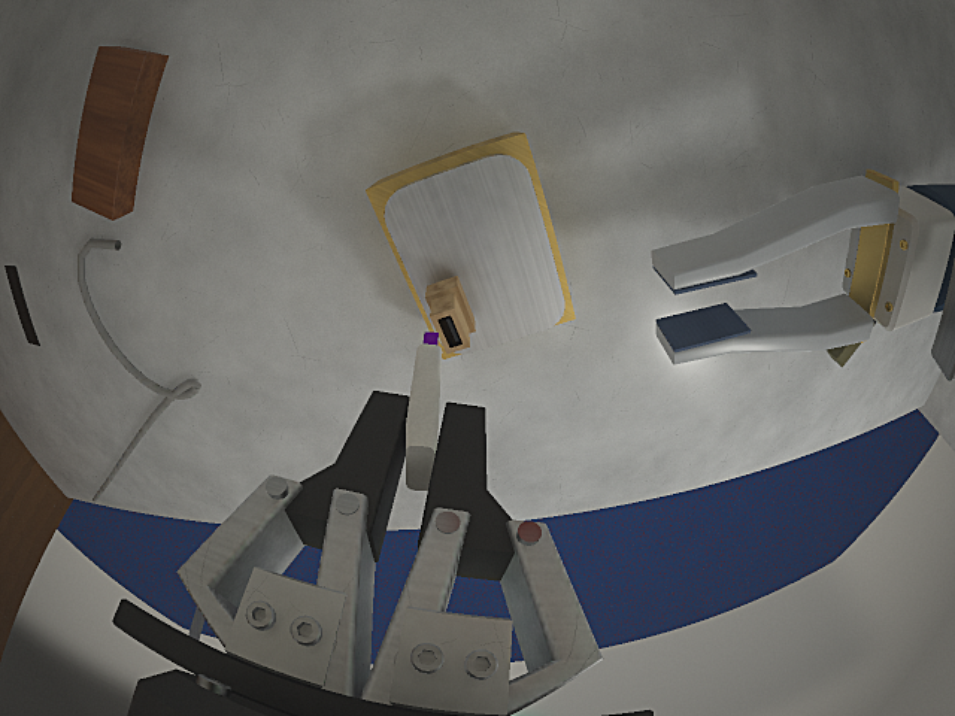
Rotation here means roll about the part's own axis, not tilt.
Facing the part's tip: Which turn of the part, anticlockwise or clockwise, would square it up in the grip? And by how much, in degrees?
anticlockwise, 0.2 degrees
